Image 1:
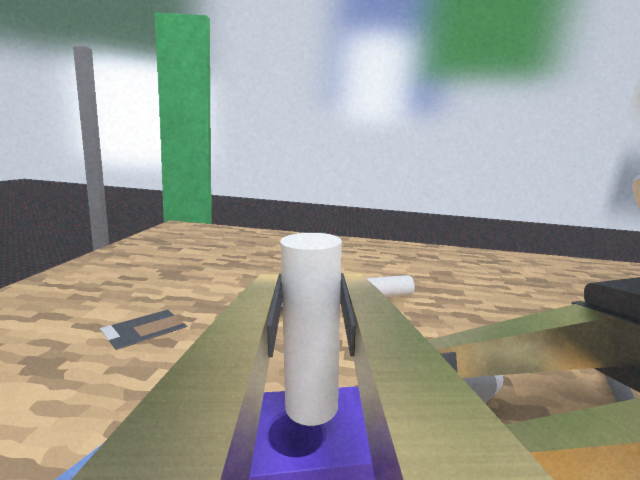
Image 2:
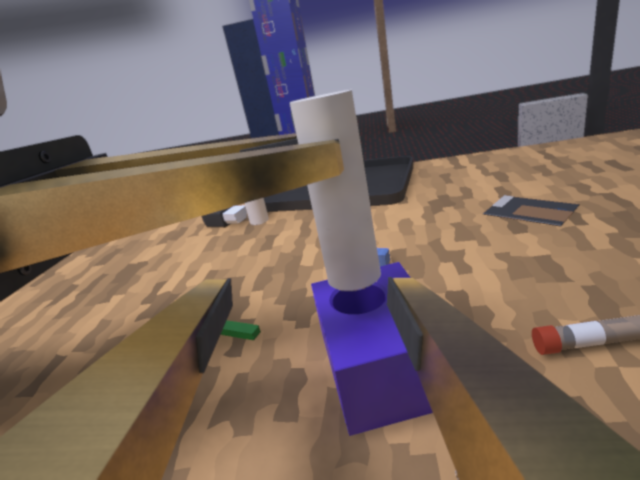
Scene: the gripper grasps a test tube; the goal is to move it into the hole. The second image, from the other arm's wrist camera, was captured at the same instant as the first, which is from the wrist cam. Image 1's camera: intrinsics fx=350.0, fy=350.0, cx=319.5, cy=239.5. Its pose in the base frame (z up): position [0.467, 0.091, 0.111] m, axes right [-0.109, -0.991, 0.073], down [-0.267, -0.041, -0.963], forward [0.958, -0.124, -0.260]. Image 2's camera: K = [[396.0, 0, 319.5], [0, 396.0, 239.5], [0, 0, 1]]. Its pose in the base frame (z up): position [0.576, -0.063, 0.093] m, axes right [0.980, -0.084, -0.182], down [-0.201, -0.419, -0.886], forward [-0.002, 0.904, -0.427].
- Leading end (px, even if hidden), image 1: [311, 406]
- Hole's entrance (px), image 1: [296, 431]
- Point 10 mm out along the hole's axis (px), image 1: [297, 411]
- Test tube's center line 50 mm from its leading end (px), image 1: [311, 294]
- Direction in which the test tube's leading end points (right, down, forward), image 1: [0.00, 0.96, 0.27]
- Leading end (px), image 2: [354, 278]
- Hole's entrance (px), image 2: [358, 296]
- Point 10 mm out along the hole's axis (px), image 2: [354, 276]
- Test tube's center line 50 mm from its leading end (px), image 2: [331, 156]
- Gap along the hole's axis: 13 mm
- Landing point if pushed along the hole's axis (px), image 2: [358, 304]
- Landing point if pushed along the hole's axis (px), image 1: [309, 432]
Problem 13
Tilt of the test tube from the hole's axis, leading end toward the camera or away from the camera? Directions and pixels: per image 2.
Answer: Toward
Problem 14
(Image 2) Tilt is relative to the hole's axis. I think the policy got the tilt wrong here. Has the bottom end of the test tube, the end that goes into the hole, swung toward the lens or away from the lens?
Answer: toward
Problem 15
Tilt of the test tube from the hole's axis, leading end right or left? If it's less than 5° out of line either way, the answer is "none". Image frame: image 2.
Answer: none
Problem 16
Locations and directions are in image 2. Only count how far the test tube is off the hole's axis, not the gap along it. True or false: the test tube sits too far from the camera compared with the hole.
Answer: False
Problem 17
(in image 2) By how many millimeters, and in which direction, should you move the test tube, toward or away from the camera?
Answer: 6 mm away from the camera
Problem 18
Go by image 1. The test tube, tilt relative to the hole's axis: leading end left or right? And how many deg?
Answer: Right, 4.0°
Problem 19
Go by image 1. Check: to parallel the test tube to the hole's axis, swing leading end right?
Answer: No
